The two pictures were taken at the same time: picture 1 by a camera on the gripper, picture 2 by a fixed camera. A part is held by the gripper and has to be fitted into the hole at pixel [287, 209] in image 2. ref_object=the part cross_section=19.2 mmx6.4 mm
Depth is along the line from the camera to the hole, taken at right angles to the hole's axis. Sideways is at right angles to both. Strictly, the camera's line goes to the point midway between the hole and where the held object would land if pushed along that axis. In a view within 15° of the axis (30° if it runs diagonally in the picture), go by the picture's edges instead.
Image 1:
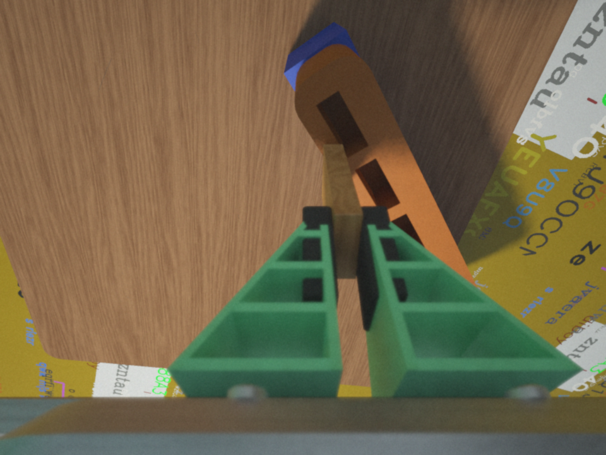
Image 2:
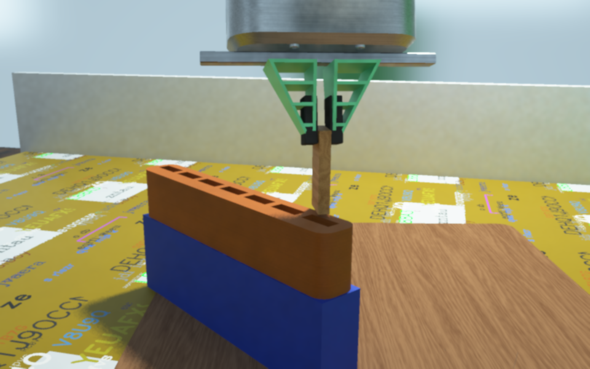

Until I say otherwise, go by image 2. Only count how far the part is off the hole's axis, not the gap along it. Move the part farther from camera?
Yes
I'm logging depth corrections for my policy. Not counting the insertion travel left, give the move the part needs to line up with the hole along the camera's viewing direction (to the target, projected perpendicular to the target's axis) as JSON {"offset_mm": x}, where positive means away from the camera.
{"offset_mm": 4.0}
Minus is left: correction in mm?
-18.4 mm
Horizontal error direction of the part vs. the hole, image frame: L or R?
R
